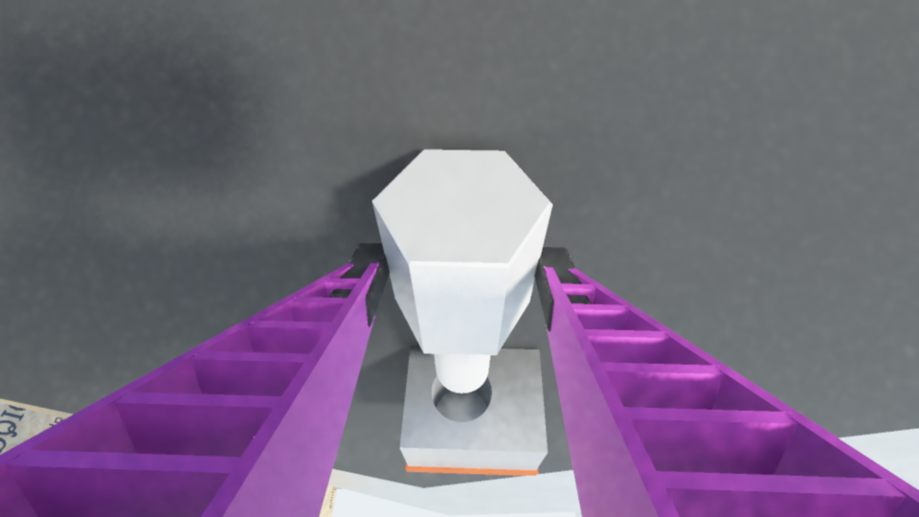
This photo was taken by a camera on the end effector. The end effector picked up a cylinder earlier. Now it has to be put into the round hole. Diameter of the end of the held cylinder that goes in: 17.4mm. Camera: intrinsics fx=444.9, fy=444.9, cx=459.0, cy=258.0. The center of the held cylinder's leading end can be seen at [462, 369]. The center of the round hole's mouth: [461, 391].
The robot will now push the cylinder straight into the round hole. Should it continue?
Yes. It's lined up and straight, so push it straight in.

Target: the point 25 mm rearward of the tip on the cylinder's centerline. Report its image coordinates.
[462, 336]

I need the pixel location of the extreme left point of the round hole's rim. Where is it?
[431, 391]

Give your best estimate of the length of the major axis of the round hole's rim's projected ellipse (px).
60 px

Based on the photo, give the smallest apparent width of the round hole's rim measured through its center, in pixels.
59 px

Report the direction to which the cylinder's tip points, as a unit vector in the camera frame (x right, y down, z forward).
[0.01, 0.59, 0.81]

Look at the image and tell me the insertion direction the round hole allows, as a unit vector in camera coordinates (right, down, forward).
[0.00, 0.59, 0.81]

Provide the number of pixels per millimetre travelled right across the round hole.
2.7

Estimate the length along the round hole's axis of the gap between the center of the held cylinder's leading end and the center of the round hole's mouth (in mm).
17.8 mm

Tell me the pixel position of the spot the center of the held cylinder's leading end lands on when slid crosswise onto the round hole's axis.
[461, 373]

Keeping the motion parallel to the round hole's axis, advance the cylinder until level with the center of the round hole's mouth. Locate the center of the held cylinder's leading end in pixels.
[462, 387]
